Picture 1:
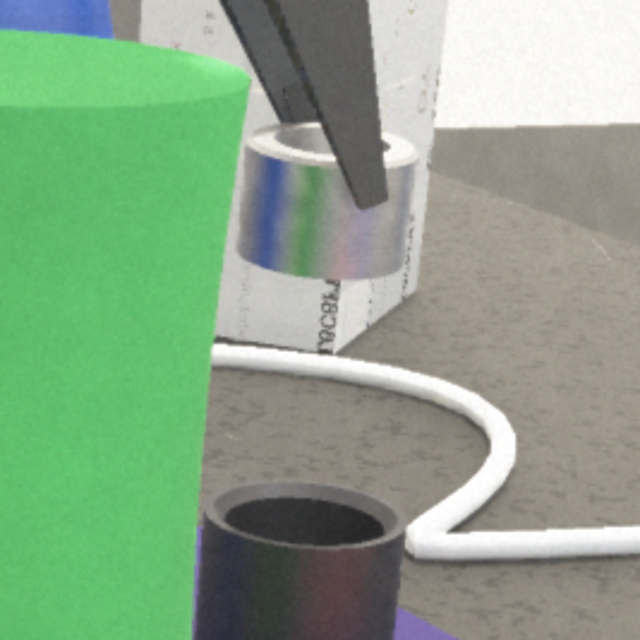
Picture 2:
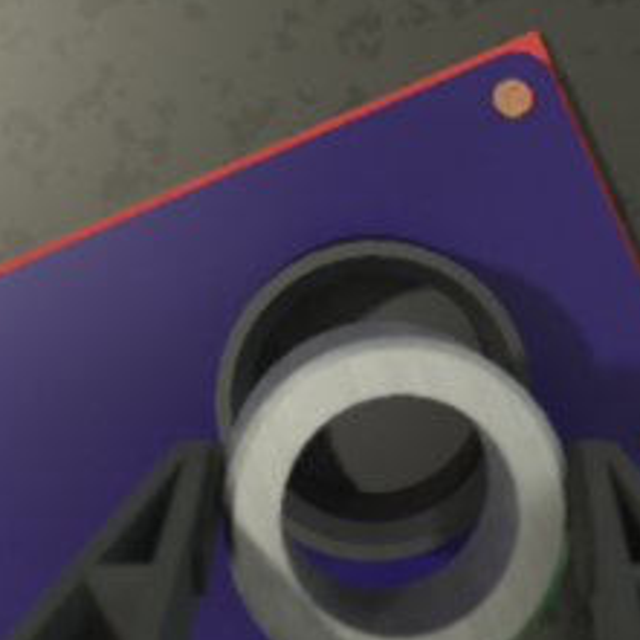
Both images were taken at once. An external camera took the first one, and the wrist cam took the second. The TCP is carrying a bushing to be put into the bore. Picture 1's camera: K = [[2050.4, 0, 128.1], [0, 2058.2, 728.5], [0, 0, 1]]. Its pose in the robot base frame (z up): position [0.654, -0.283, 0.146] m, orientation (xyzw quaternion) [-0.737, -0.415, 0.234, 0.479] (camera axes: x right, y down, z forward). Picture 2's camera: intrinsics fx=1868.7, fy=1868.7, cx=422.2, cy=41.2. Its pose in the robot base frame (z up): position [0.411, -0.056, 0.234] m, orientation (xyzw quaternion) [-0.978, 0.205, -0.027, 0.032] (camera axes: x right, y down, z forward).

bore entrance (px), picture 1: (305, 512)
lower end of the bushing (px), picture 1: (319, 254)
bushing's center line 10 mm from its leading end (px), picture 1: (327, 190)
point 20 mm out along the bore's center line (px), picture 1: (316, 394)
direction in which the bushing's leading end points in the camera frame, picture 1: [-0.07, 0.87, 0.48]
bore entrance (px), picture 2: (374, 399)
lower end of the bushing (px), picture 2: (382, 479)
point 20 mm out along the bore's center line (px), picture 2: (377, 424)
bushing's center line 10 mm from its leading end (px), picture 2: (392, 499)
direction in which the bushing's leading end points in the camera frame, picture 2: [-0.10, 0.08, 0.99]
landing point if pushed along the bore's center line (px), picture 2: (374, 415)
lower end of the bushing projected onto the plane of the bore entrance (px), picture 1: (295, 513)
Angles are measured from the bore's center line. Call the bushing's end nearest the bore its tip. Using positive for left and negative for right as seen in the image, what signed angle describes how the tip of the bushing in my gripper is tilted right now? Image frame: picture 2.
3°
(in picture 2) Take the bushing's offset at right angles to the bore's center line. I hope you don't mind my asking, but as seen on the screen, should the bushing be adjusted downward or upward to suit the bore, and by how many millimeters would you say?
Upward, 1.6 mm
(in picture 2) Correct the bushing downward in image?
No
